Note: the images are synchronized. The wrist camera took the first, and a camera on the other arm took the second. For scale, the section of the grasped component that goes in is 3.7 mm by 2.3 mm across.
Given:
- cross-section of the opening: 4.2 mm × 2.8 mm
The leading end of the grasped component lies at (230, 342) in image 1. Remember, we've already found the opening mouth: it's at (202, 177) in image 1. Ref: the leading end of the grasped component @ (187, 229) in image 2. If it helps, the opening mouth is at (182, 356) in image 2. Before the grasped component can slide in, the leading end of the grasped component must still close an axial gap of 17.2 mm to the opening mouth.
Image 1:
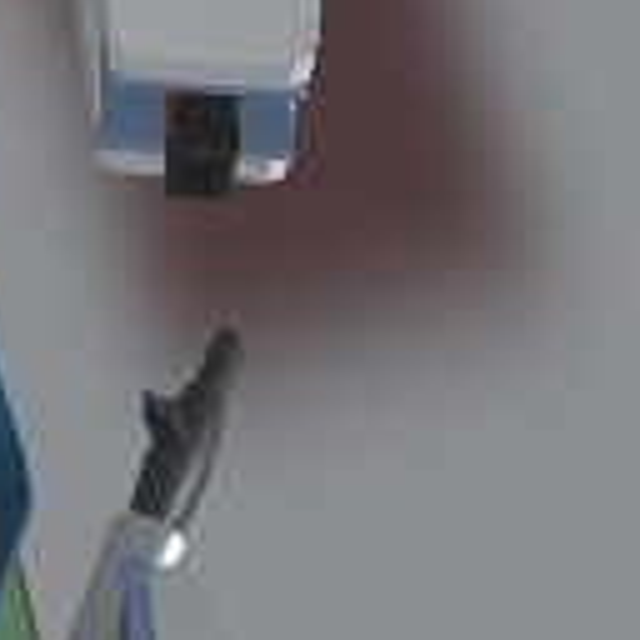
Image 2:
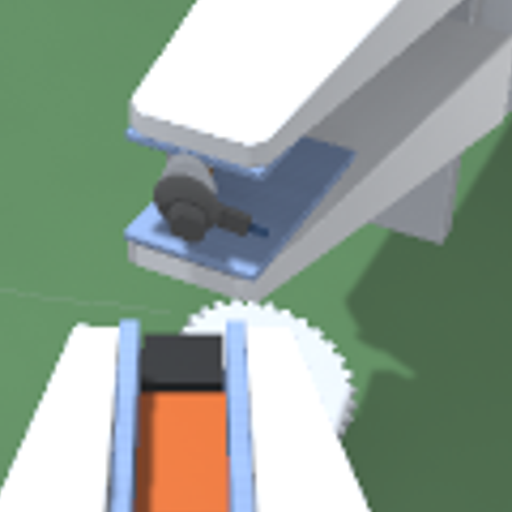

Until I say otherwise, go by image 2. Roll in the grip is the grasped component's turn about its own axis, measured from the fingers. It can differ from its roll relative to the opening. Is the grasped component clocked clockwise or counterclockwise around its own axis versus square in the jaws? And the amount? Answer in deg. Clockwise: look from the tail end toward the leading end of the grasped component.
Hard to tell from this view: somewhere between 3° counterclockwise and 31° counterclockwise. A closer look or another angle would help.
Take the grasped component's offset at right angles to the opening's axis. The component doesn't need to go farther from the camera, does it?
Yes, it does.
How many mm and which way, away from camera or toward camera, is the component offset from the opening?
2.1 mm toward the camera.
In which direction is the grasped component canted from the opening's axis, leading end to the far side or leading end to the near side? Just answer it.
Near side
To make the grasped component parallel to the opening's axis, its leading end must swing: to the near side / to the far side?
Far side
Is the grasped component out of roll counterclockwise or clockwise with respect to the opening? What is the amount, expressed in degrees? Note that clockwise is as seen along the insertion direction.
Unclear from this view: somewhere between 17° counterclockwise and 45° counterclockwise. A closer look or another angle would help.
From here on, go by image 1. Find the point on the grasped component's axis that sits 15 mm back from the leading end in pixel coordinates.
(166, 492)
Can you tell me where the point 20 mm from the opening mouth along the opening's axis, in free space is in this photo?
(205, 372)
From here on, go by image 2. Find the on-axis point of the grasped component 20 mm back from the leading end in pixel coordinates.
(186, 188)
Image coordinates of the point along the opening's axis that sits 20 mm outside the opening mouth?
(183, 231)
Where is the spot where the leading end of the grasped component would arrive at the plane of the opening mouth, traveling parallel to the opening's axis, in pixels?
(186, 338)
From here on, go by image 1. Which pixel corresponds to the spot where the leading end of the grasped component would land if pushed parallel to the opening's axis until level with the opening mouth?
(226, 176)
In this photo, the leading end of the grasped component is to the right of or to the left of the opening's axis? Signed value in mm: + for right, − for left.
2.1
